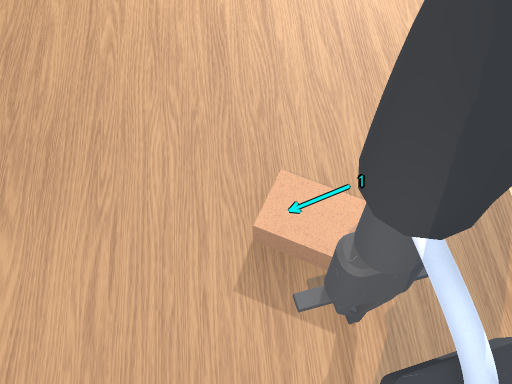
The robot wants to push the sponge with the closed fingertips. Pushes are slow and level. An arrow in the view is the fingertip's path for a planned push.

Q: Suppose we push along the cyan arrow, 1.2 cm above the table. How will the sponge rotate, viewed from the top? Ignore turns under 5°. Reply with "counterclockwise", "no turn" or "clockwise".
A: counterclockwise

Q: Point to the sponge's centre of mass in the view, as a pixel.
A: [318, 224]
